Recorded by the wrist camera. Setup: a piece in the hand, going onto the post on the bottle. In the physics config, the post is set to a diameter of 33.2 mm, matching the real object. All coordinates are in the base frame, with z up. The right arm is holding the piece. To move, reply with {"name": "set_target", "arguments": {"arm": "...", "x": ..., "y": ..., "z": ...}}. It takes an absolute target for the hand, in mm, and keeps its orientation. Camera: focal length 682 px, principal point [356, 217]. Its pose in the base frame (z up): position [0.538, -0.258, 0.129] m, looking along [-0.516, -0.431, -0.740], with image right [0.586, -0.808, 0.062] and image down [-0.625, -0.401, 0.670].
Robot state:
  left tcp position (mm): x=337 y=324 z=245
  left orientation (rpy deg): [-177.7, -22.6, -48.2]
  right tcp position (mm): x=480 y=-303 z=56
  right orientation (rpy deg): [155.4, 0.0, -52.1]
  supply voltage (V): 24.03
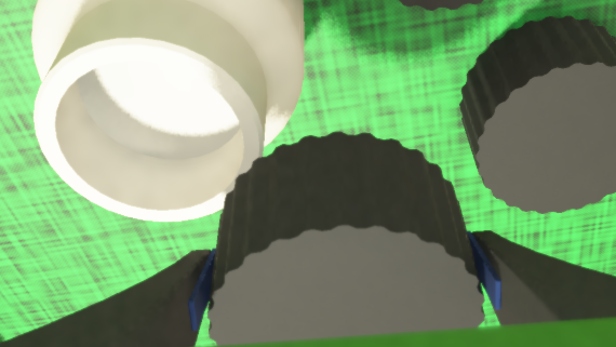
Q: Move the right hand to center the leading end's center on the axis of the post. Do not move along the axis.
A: {"name": "set_target", "arguments": {"arm": "right", "x": 475, "y": -273, "z": 56}}
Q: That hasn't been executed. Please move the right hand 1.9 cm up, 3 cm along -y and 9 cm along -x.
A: {"name": "set_target", "arguments": {"arm": "right", "x": 390, "y": -333, "z": 75}}
